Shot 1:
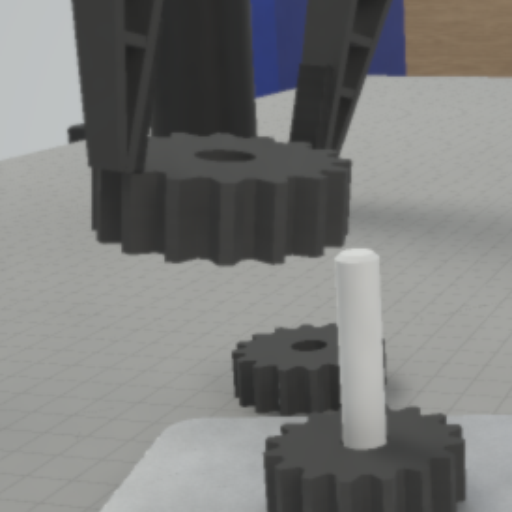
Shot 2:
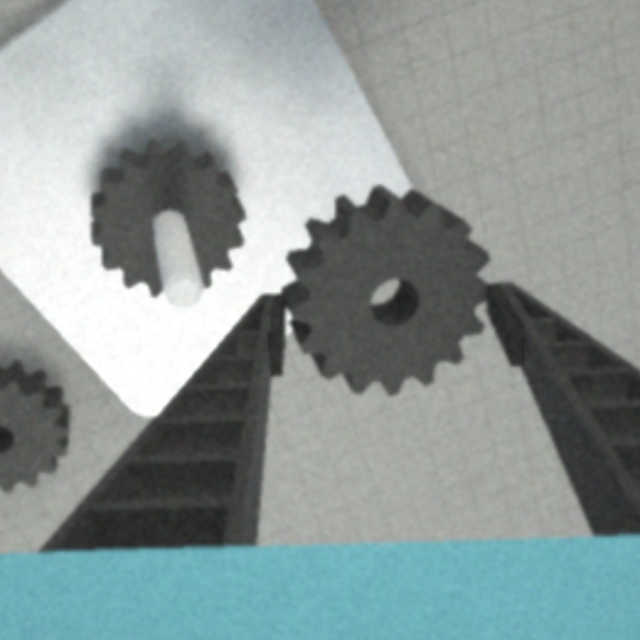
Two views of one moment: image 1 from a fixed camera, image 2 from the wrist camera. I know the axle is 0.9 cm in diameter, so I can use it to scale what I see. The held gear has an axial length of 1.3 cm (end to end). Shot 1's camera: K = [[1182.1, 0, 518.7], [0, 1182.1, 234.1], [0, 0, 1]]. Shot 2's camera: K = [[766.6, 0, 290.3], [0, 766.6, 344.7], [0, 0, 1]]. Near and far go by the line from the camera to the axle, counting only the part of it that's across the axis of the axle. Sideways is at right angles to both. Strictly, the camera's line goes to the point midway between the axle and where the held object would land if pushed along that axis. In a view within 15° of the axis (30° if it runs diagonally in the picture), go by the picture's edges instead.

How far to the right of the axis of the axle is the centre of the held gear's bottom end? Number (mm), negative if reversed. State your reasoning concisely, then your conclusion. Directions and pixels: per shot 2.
Leading end at x=376, y=282, axle at x=184, y=293
Gap along the axis ≈ 12.9 mm
Pushed straight on, it lands at x=359, y=259
Its miss has a component of 172.4 px right
Scale that way ≈ 4.38 px/mm
Offset = 172.4 / 4.38 = 39.4 mm
Answer: 39.4

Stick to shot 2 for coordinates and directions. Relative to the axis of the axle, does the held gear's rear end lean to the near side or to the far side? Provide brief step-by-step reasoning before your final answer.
Leading end at x=376, y=282
10 mm back along its center line: x=390, y=297
If it were straight, that would be at x=391, y=302
The difference has a component of 4.3 px to the near side
At about 4.13 px/mm, that's 4.3 / 4.13 = 1.0 mm
Its rear end leans asin(1.0 / 10) = 6° that way, so its leading end points to the far side
Answer: near side
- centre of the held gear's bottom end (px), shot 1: x=223, y=231
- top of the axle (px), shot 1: x=356, y=252
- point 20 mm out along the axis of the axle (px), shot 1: x=352, y=155
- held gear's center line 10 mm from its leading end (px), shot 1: x=224, y=174
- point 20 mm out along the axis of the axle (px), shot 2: x=194, y=335
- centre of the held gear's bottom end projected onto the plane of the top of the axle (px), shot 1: x=228, y=303
